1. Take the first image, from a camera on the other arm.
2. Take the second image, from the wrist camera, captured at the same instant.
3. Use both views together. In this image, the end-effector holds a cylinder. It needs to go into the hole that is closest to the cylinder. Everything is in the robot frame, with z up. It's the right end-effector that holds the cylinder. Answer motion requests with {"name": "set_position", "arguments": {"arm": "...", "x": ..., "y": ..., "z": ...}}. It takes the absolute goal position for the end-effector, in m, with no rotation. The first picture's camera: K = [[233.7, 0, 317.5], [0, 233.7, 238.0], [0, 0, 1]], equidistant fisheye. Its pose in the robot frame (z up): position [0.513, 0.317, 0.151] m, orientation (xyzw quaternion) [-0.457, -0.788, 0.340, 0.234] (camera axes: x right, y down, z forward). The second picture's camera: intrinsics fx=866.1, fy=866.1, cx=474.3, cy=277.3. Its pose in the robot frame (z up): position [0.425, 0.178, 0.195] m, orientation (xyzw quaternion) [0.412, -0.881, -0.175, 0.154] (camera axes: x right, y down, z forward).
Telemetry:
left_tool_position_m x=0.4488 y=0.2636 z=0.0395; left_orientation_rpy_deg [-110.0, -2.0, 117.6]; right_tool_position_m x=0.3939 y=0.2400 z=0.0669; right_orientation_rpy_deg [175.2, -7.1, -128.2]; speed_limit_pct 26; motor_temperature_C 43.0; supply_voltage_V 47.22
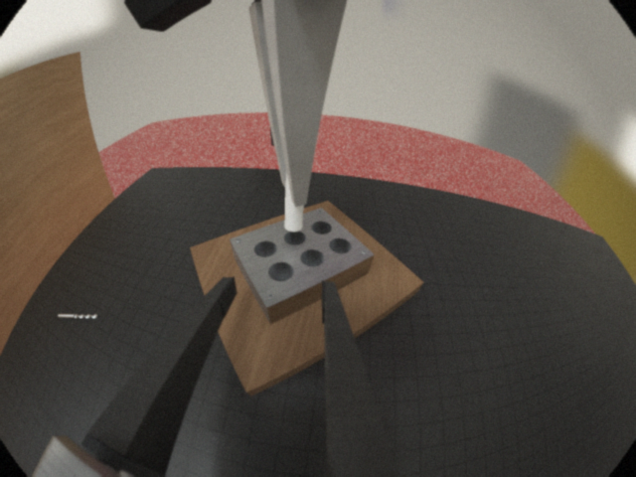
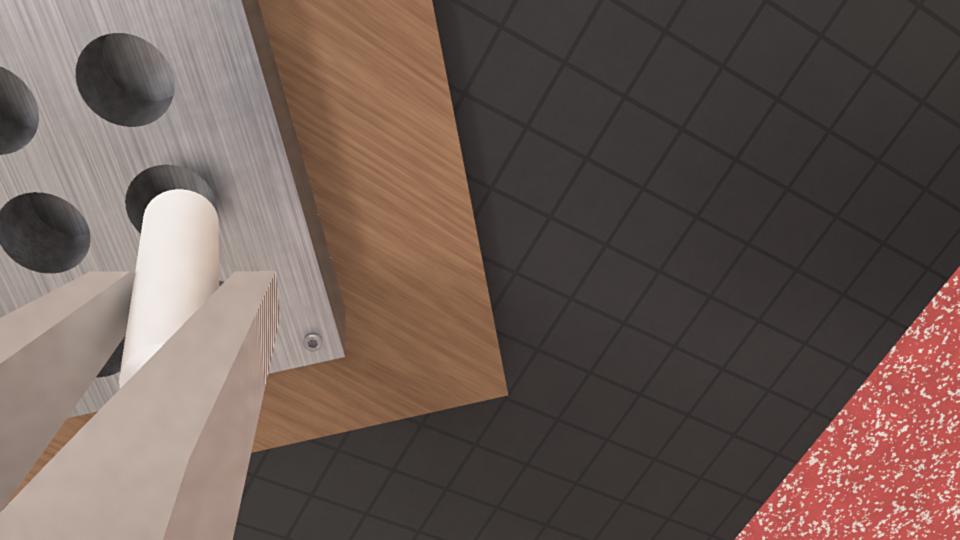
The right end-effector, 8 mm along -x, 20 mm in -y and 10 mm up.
{"name": "set_position", "arguments": {"arm": "right", "x": 0.3859, "y": 0.2200, "z": 0.0769}}
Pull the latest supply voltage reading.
47.22 V
